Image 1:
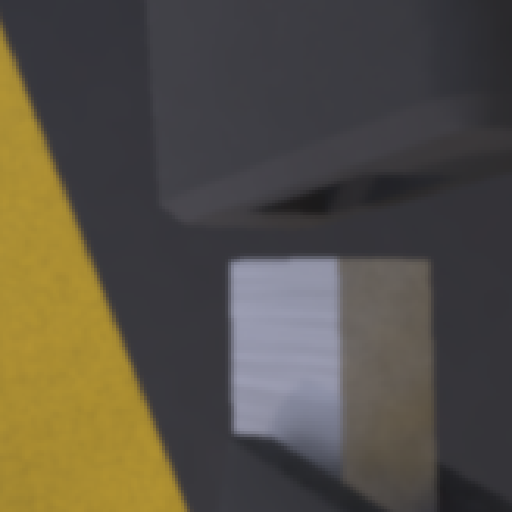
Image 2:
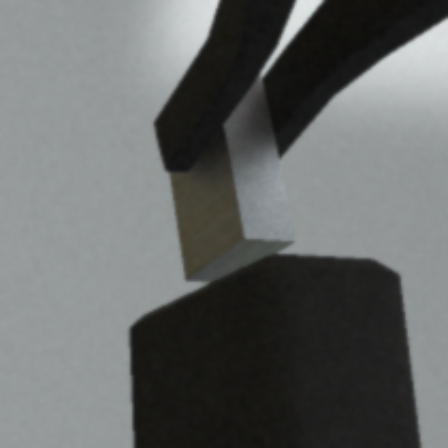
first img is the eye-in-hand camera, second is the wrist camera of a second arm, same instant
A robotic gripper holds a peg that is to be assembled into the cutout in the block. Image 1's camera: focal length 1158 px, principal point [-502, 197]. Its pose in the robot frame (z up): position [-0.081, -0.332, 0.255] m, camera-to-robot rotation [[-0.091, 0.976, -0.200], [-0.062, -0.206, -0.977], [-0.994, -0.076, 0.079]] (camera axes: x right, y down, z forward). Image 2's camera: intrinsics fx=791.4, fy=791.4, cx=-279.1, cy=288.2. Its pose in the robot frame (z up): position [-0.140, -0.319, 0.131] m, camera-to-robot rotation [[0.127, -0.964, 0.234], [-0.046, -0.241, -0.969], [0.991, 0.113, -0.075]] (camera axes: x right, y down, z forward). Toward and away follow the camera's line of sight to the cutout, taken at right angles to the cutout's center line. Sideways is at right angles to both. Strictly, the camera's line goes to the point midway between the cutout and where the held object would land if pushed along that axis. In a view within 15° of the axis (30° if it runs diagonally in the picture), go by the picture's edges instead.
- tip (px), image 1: [321, 261]
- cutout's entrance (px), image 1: [345, 195]
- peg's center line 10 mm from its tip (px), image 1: [324, 382]
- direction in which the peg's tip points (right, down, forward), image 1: [0.03, -1.00, 0.07]
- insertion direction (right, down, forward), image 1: [0.05, -0.98, 0.20]
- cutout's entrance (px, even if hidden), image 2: [227, 298]
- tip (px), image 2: [237, 262]
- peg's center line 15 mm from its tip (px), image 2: [220, 170]
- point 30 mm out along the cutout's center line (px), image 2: [214, 101]
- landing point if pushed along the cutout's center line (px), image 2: [239, 300]
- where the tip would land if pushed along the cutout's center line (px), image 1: [315, 196]

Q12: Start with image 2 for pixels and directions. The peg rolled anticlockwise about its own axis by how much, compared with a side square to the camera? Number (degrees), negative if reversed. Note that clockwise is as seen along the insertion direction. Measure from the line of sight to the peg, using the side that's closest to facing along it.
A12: +33.0

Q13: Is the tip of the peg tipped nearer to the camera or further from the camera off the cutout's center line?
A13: nearer

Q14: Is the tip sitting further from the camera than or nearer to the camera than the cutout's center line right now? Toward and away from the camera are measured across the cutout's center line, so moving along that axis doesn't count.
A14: further

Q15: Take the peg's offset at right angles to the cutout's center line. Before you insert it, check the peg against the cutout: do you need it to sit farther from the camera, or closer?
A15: Closer

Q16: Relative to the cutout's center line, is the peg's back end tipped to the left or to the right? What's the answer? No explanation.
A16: left

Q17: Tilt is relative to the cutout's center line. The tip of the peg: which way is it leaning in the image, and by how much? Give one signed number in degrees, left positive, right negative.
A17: -4.6°

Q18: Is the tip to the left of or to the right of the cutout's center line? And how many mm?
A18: 1.4 mm right

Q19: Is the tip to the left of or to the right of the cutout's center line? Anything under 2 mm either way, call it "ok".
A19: ok

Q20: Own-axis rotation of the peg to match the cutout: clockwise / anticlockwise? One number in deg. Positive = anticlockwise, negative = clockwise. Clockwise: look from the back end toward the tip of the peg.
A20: -2.7

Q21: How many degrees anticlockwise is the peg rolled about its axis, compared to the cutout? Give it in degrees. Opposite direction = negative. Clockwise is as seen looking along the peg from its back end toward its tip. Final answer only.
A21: +2.7
